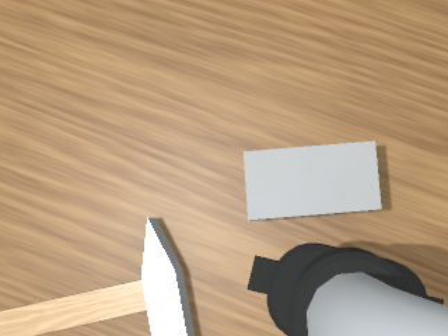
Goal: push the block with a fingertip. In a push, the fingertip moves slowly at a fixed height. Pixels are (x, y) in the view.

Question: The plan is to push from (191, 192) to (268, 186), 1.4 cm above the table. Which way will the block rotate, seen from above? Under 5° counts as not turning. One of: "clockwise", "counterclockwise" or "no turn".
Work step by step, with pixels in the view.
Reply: In the view, it goes mostly right.
The center of mass is at (312, 181).
The push's line passes through the center of mass.
Pushing right, through the center of mass, slides it with almost no turn.
Answer: no turn
